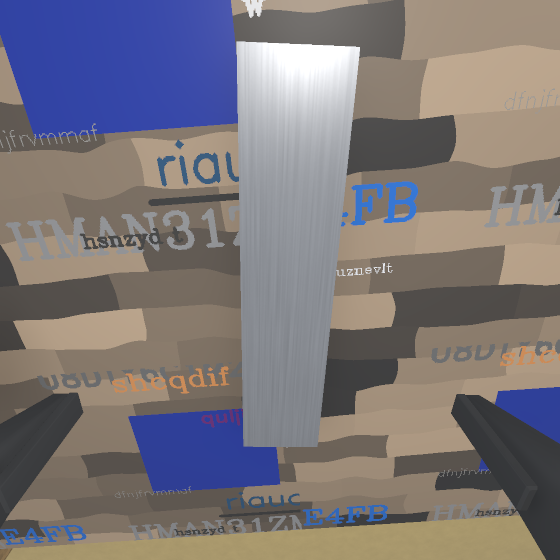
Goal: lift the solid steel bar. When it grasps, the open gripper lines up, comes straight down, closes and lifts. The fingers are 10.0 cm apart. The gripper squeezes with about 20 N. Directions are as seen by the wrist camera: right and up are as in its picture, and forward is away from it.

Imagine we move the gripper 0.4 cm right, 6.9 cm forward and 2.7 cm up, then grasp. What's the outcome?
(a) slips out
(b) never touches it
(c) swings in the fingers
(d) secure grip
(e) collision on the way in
d

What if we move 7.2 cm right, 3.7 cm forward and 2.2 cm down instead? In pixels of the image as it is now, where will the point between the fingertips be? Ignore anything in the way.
(457, 421)

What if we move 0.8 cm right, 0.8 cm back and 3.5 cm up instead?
(300, 273)
